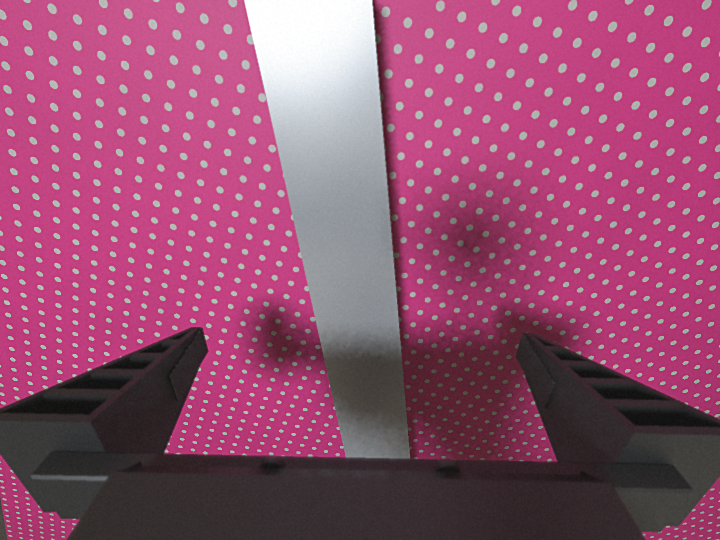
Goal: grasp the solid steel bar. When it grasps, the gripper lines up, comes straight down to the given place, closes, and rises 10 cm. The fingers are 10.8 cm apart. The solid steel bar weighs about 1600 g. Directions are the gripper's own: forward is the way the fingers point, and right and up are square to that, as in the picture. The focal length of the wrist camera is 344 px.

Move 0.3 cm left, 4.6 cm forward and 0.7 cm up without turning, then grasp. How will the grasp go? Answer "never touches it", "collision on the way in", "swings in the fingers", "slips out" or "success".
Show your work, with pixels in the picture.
Open fingertips: (236, 262) and (475, 266)
Their height above the table: 0.9 cm
Way in: clear.
The fingers overlap it by 1.2 cm from their tips.
Width at the pads: 3.8 cm
Once gripped, the pads press on it about 5° from head-on.
Weight: about 1600 g
Center of mass: (359, 321), 3.1 cm horizontally from the middle of where it's gripped
That's more twist than the pads can resist.
Answer: swings in the fingers

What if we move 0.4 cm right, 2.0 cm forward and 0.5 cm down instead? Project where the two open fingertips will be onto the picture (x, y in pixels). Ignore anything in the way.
(239, 317) and (507, 322)
